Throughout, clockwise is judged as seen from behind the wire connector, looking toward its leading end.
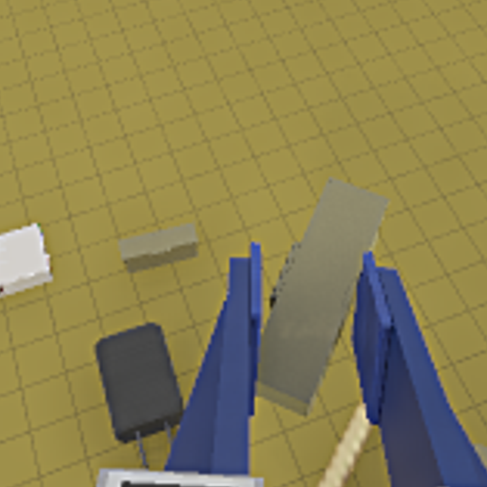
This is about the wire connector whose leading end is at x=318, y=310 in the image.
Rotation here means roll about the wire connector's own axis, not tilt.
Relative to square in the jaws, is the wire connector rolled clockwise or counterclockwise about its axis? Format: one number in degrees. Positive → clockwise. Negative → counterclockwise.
20.6
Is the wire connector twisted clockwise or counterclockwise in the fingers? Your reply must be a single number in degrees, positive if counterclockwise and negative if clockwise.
-20.6
